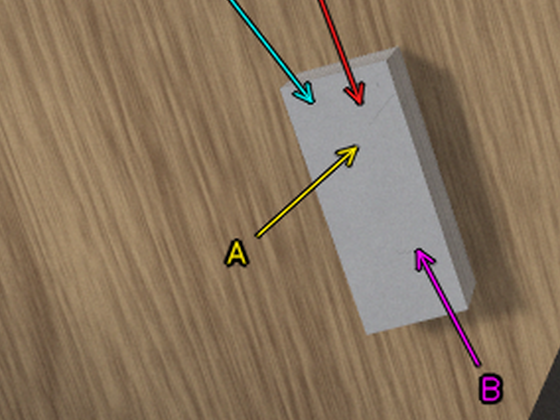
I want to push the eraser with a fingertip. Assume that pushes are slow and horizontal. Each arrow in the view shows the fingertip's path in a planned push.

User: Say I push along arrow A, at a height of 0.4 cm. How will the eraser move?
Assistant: It slides, and turns clockwise by about 25° (seen from above).
